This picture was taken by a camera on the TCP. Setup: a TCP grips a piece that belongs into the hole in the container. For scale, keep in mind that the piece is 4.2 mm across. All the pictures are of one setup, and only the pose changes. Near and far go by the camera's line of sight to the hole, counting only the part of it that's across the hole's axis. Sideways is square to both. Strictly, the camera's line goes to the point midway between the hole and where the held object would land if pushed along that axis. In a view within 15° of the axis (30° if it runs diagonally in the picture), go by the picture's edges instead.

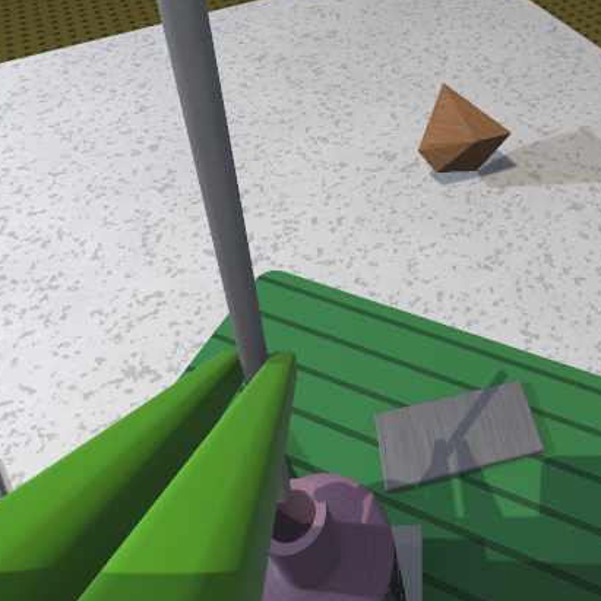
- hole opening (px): (290, 515)
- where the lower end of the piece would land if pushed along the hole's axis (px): (301, 530)

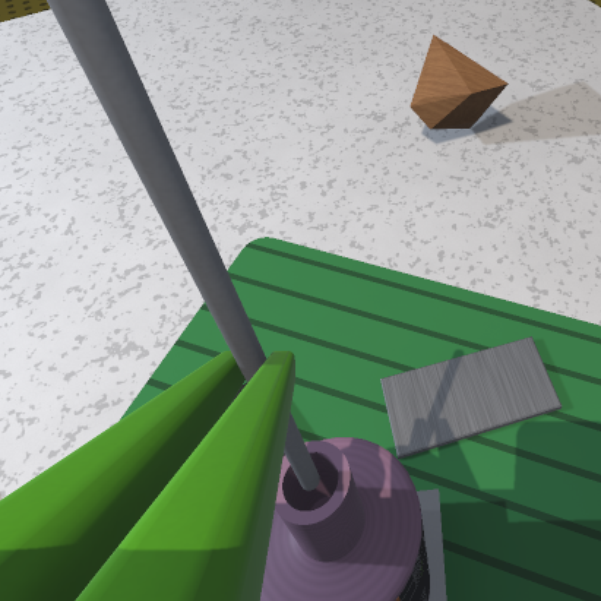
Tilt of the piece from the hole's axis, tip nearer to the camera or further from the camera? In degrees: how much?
0°
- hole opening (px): (310, 480)
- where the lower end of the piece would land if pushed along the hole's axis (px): (310, 480)
